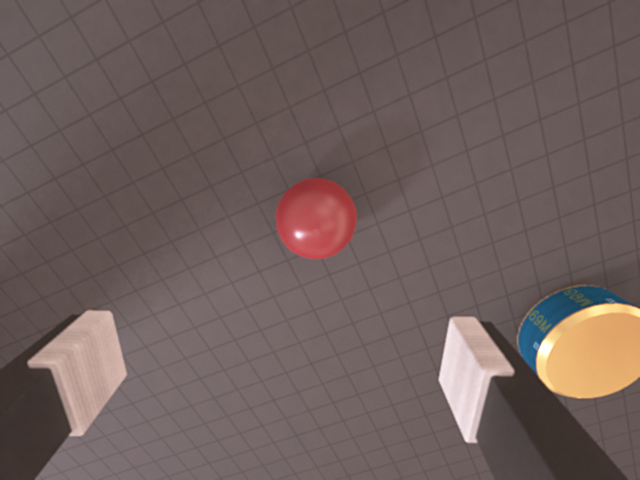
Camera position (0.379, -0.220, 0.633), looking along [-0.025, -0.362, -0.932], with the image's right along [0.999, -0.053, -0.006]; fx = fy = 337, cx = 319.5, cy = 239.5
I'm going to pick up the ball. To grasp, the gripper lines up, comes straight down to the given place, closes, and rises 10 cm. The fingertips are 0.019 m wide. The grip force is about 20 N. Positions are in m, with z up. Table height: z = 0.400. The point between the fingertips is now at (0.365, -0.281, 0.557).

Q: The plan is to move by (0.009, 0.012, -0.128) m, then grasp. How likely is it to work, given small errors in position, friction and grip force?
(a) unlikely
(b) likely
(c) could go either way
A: c

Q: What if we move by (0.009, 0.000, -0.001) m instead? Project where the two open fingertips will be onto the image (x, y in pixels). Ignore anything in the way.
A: (154, 340) and (475, 346)
